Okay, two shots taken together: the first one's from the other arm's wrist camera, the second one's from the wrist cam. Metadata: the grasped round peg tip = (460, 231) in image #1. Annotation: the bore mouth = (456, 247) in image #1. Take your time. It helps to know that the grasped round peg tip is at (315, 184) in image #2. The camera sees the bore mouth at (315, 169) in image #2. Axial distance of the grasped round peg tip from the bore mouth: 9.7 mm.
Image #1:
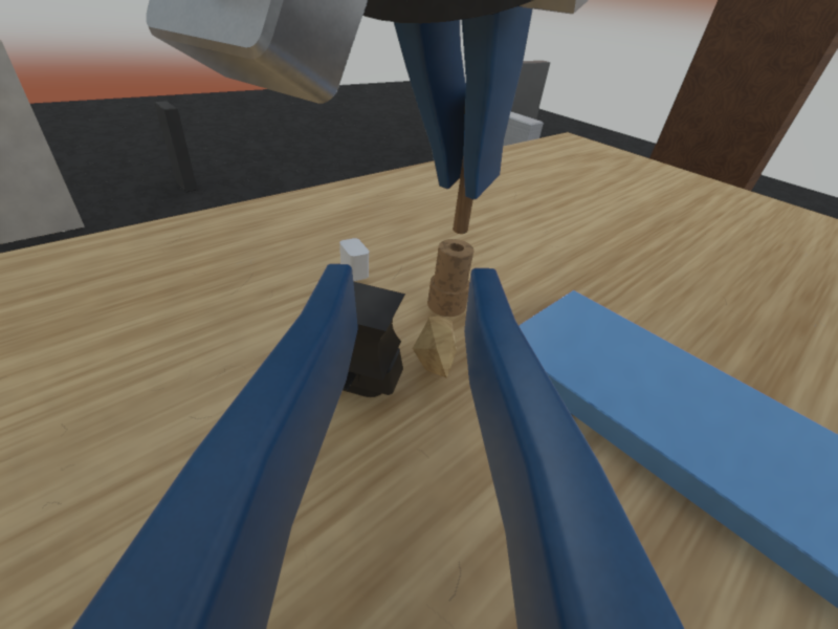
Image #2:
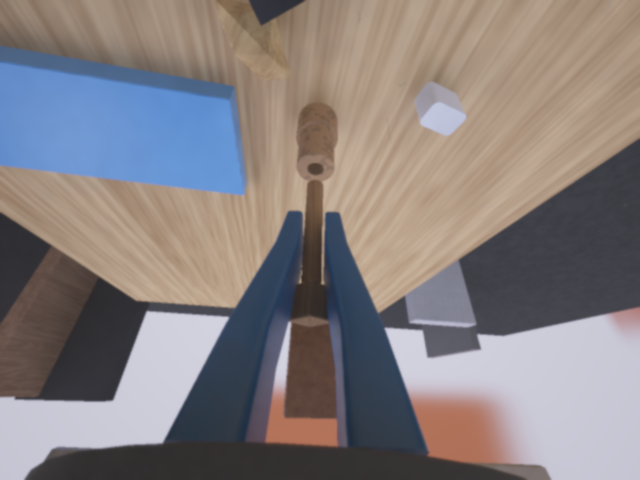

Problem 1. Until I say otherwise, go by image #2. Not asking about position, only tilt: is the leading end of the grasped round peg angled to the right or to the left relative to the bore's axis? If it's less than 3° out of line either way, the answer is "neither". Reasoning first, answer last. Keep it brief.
Leading end at (315, 184)
50 mm back along its center line: (311, 273)
If it were straight, that would be at (310, 273)
The difference has a component of 0.7 px to the right
At about 2.38 px/mm, that's 0.7 / 2.38 = 0.3 mm
Its back end leans asin(0.3 / 50) = 0° that way
So: neither
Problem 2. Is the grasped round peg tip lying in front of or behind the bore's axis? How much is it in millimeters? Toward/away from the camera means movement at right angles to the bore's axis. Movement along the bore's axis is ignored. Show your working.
Image #2: leading end at (315, 184), bore at (315, 169)
Image #1: leading end at (460, 231), bore at (456, 247)
Let g be the gap along the axis, d the offset away from image #2's camera, and s the offset to the right in image #2
s ≈ 0.3 mm
In image #2 it looks 7.8 mm out along the axis: 0.69 g + 0.72 d = 7.8
In image #1 it looks 0.5 mm across the axis (right is positive): 0.54 d - 0.84 s = 0.5
Solving: g = 9.9 mm, d = 1.4 mm
So: 1.4 mm behind
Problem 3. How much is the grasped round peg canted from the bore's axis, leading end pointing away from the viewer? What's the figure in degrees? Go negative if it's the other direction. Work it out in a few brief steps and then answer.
If it were straight, the grasped round peg would be seen about 47° from end-on
It's seen about 47° from end-on
Its back end leans 47 - 47 = 0°
So: 0
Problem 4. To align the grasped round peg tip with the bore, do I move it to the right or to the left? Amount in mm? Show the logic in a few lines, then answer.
Leading end at (315, 184), bore at (315, 169)
Gap along the axis ≈ 9.7 mm
Pushed straight in, it lands at (315, 171)
Its miss has a component of 0.6 px to the right
Scale that way ≈ 1.86 px/mm
Offset = 0.6 / 1.86 = 0.3 mm
So: 0.3 mm left
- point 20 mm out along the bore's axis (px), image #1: (461, 214)
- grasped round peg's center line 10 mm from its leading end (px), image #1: (462, 214)
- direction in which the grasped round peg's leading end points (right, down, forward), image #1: [-0.08, 0.78, 0.62]
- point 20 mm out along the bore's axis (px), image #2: (313, 198)
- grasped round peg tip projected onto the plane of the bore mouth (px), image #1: (457, 246)
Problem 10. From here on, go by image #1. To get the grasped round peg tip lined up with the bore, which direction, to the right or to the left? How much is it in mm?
0.5 mm left
